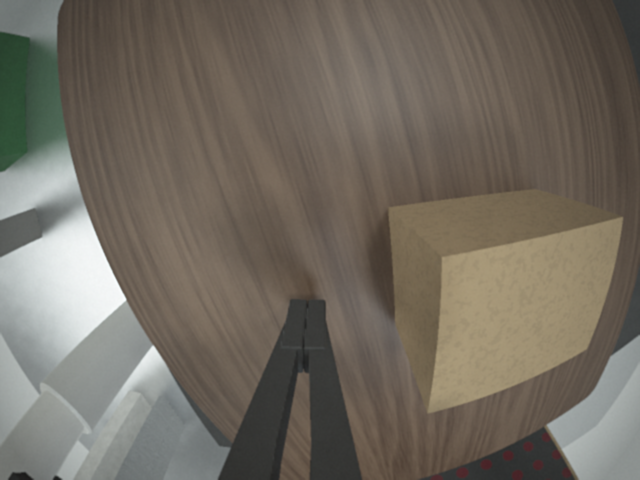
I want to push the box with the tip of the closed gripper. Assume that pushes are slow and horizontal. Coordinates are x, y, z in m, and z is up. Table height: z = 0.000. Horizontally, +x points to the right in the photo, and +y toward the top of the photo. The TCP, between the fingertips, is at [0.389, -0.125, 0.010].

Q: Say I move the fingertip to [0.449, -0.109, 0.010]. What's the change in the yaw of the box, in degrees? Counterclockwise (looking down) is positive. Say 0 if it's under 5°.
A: 0

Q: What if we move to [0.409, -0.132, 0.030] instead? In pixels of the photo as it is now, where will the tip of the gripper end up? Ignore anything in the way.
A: [354, 350]

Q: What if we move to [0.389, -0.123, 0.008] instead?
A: [308, 304]

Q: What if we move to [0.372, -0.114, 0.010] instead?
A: [271, 289]
